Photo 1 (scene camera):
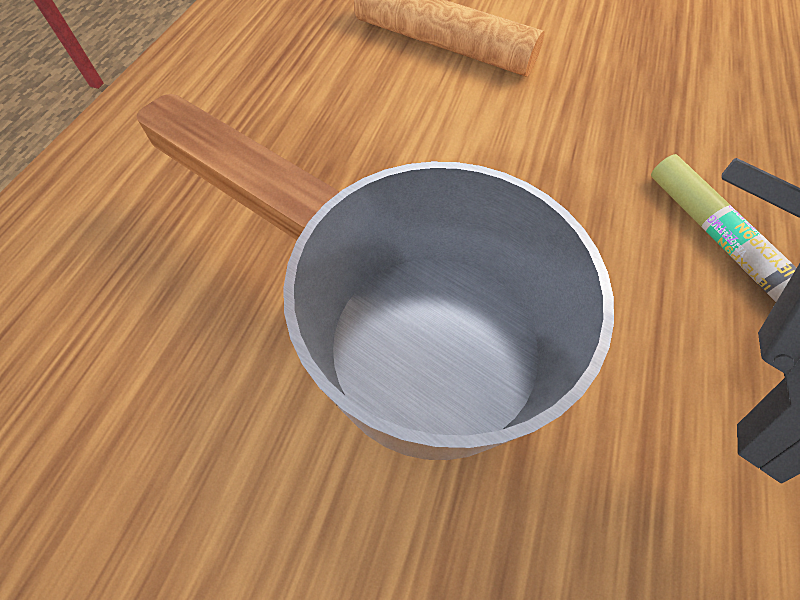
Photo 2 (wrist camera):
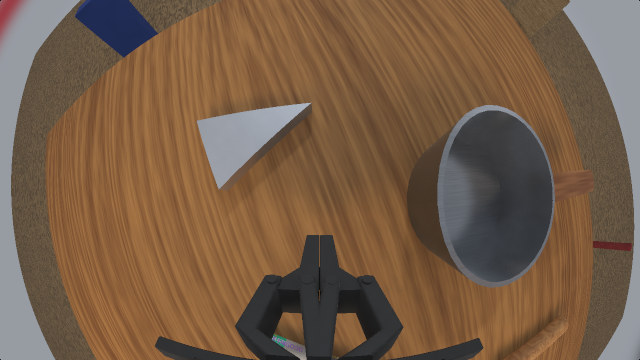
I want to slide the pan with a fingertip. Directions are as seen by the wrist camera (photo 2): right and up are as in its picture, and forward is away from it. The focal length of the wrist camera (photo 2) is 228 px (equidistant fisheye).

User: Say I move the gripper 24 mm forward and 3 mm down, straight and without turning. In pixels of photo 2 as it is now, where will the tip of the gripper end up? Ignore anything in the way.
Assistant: (319, 241)

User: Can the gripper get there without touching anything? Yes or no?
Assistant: Yes
